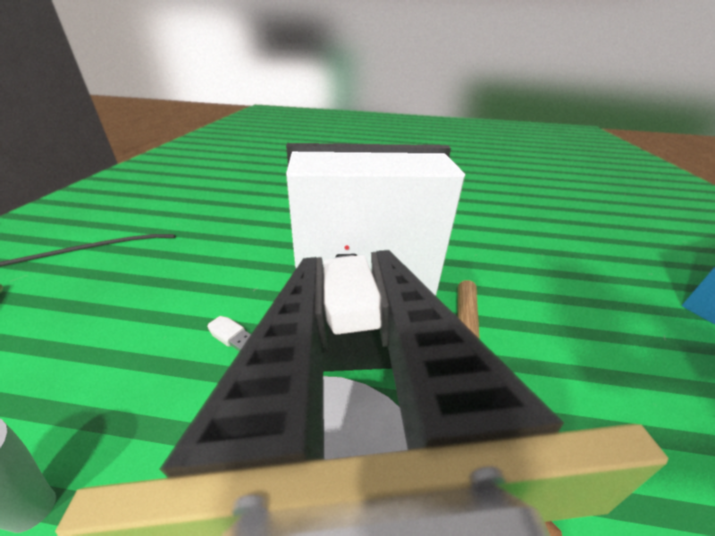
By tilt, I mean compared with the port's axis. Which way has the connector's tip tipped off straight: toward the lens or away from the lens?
Away from the lens, by 14°.
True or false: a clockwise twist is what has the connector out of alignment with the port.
False
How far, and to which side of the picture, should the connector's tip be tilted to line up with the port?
2° to the right
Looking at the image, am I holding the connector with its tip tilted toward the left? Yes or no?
Yes
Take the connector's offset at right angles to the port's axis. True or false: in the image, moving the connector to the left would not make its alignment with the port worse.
False
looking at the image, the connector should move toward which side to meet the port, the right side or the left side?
the right side
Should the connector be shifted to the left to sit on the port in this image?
No
